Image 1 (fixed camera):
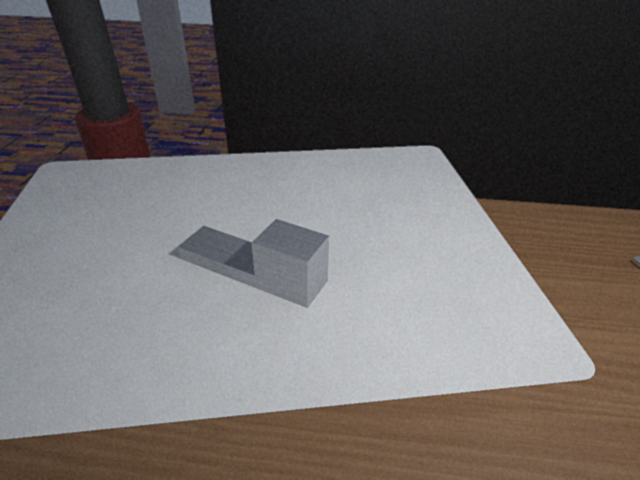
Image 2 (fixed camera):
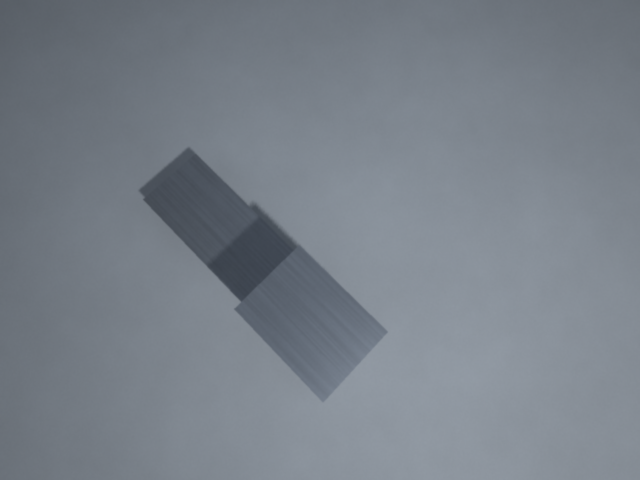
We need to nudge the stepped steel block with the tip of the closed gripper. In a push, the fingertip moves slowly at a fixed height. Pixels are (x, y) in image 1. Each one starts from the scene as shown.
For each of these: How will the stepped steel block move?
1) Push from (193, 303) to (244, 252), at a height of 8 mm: It slides, and turns clockwise by about 30° (seen from above).
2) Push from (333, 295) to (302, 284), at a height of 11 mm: It slides along with almost no turn.
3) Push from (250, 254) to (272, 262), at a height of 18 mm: It slides along with almost no turn.
